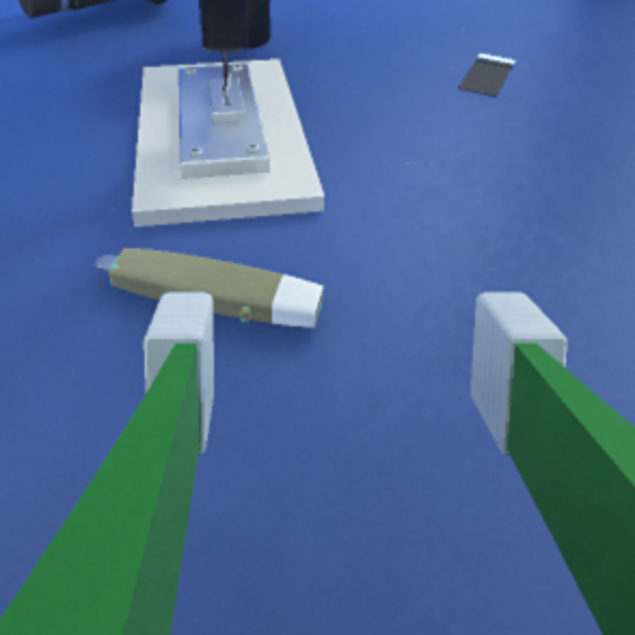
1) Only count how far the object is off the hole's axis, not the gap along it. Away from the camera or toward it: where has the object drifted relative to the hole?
Toward it
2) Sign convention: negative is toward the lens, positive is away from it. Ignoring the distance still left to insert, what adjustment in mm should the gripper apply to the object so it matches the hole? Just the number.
7.6
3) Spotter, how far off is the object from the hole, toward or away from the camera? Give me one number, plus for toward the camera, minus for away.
+7.6 mm
